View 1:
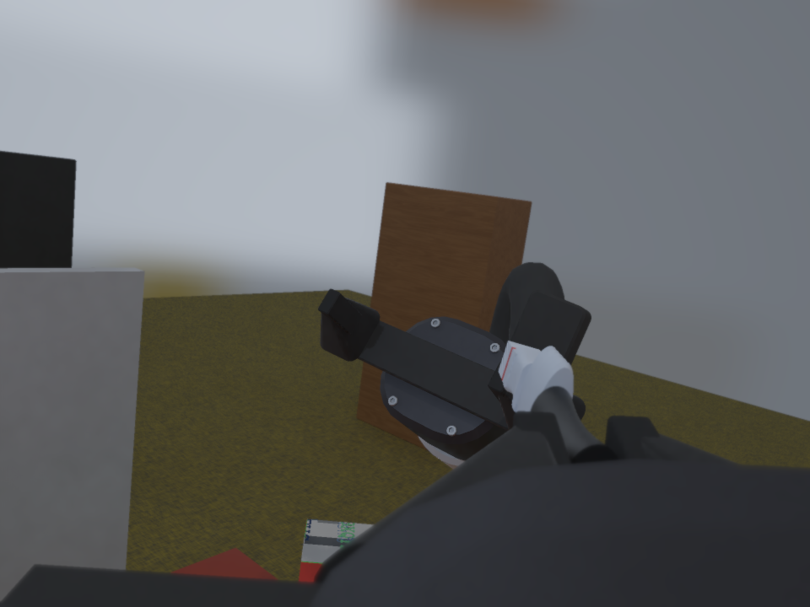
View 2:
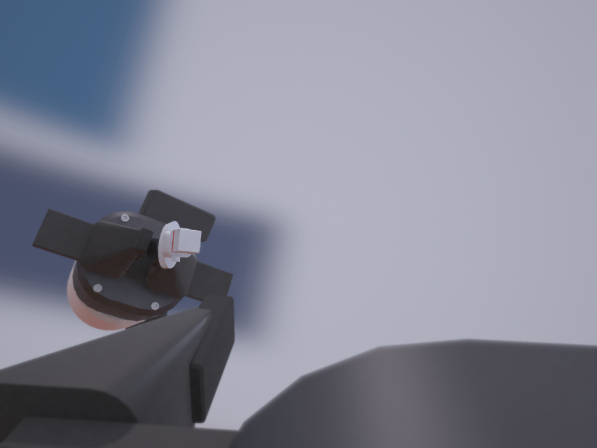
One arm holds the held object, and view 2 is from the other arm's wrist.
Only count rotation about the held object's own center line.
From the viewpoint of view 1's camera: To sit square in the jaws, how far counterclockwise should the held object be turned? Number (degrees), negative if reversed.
15
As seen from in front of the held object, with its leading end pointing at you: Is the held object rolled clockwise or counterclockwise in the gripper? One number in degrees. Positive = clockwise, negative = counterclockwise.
-15
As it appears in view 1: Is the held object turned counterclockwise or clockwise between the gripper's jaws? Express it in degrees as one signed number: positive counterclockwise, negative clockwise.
-15
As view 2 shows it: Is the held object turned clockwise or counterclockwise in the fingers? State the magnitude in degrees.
15° counterclockwise
